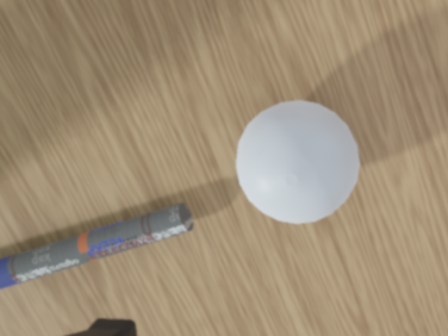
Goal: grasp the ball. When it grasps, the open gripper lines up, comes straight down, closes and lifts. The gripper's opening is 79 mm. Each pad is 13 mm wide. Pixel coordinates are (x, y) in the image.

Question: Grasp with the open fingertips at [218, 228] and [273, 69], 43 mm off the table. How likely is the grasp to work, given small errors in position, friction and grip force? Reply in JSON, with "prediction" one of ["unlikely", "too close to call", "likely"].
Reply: {"prediction": "unlikely"}
